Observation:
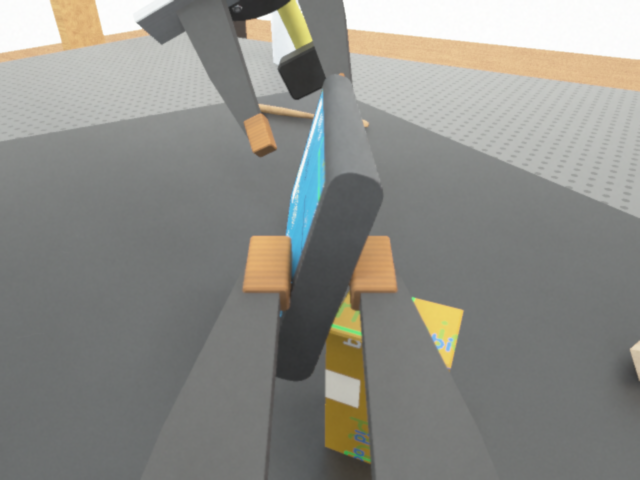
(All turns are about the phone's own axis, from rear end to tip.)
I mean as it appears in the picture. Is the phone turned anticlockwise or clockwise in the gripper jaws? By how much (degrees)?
17 deg clockwise
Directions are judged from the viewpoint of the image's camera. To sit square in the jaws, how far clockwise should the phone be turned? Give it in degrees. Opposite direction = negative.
-17
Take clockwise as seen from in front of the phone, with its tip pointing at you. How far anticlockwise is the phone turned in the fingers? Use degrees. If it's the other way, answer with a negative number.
17
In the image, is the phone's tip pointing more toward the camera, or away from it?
Away
